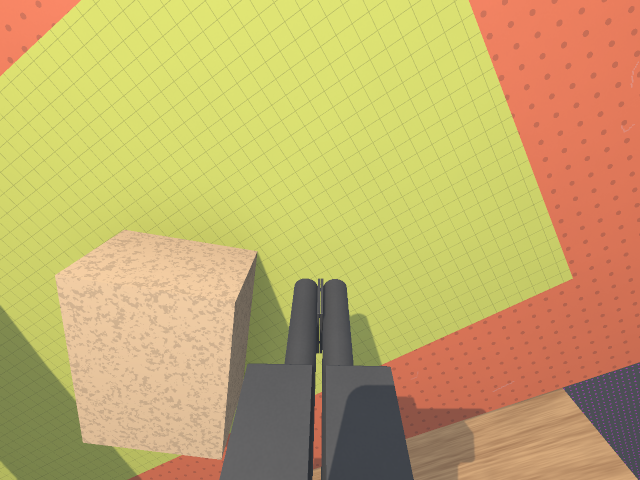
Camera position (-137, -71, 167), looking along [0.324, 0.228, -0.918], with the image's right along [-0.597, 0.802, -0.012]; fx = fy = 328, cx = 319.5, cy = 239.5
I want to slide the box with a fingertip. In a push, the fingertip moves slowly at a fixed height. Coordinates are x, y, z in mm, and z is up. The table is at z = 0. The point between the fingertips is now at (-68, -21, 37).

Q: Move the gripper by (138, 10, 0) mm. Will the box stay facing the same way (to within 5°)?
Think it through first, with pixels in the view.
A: The push goes from (320, 298) to (198, 459).
In the view, it goes mostly down.
The center of mass is at (172, 344). Projected to the push's height, it's at (162, 360).
The push's line passes right of the center of mass.
Pushing down, right of the center of mass, turns it clockwise.
Answer: No.

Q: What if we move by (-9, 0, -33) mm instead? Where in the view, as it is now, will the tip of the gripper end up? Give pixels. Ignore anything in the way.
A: (330, 254)

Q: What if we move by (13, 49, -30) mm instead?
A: (373, 326)
